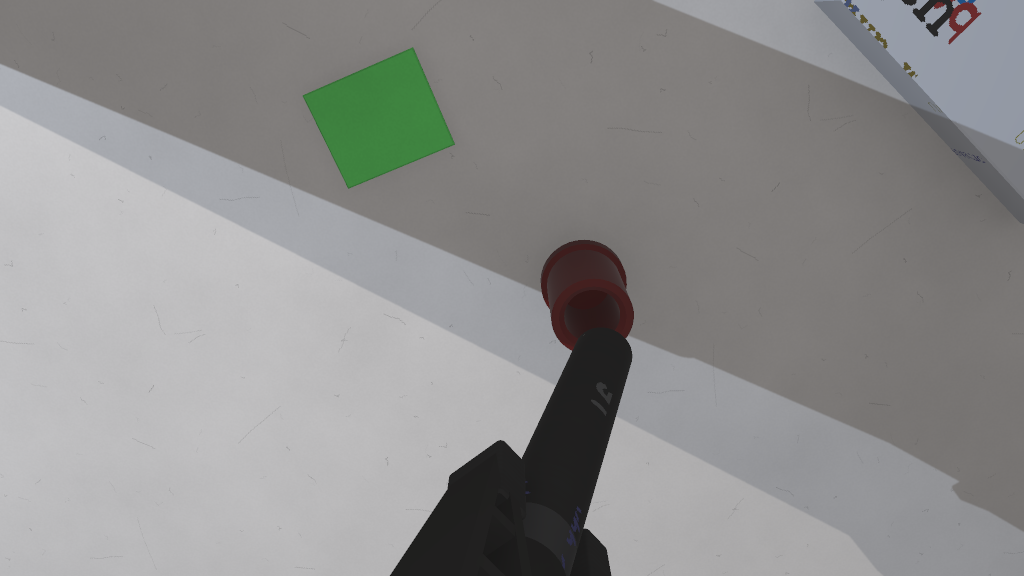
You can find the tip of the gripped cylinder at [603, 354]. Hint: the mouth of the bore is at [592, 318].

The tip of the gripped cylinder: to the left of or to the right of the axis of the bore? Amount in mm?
0 mm
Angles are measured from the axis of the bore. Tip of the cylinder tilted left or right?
Right
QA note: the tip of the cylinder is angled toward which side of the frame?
Right
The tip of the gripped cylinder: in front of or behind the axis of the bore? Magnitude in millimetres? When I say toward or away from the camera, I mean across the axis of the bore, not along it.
0 mm
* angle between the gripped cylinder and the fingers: 16°
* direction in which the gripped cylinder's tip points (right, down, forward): [0.27, -0.34, 0.90]
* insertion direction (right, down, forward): [0.00, -0.35, 0.94]
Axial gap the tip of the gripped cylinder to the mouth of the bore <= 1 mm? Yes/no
no
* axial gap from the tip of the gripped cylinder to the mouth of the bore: 26 mm
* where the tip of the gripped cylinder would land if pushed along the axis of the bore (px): [593, 317]
